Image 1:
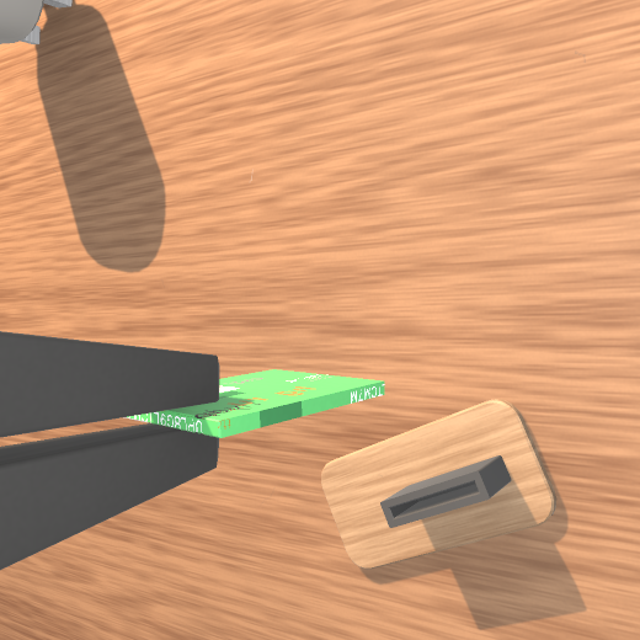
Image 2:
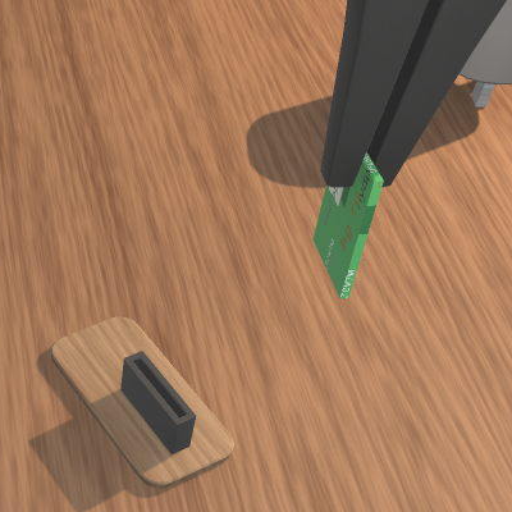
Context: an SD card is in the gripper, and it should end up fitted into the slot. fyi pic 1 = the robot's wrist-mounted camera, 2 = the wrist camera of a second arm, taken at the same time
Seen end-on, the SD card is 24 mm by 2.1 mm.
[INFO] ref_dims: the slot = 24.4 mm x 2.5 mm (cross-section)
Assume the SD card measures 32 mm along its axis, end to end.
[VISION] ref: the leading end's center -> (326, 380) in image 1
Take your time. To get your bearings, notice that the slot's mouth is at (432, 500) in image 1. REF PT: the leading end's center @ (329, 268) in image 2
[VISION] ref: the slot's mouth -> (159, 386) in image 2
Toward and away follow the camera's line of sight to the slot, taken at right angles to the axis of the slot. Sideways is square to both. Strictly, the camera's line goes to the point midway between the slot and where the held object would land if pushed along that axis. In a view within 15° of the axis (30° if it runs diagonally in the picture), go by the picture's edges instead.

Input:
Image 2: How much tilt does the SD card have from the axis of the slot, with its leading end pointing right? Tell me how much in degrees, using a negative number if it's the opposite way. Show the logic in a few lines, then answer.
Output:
Leading end at (329, 268)
20 mm back along its center line: (349, 197)
If it were straight, that would be at (350, 203)
The difference has a component of 2.5 px left
At about 4.51 px/mm, that's 2.5 / 4.51 = 0.6 mm
Its rear end leans asin(0.6 / 20) = 2° that way, so its leading end points right
Answer: 2
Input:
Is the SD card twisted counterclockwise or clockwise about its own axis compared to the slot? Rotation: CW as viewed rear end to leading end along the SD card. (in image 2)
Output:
Clockwise
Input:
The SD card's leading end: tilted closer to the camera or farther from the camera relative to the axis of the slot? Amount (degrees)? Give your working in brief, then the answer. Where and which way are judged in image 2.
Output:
Leading end at (329, 268)
20 mm back along its center line: (349, 197)
If it were straight, that would be at (350, 203)
The difference has a component of 5.4 px farther from the camera
At about 2.74 px/mm, that's 5.4 / 2.74 = 2.0 mm
Its rear end leans asin(2.0 / 20) = 6° that way, so its leading end points closer to the camera
Answer: Closer, 6°
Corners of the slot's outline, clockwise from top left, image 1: (389, 508), (474, 481), (478, 492), (393, 518)
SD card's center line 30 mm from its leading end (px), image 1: (170, 414)
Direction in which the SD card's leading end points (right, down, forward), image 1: [0.62, -0.06, 0.79]
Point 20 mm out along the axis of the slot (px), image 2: (166, 338)
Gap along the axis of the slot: 48.0 mm
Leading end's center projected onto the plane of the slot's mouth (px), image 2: (289, 394)
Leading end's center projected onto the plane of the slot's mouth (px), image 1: (451, 346)
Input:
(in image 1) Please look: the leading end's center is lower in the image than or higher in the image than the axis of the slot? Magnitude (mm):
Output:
Higher, 29.0 mm
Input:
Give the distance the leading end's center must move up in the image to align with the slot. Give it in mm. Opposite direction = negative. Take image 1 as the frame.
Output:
-29.0
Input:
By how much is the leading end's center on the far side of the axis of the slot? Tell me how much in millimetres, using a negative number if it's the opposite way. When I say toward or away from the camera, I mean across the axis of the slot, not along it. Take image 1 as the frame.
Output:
-22.6
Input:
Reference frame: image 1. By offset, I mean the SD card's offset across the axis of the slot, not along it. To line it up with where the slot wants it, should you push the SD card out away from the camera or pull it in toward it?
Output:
Push out
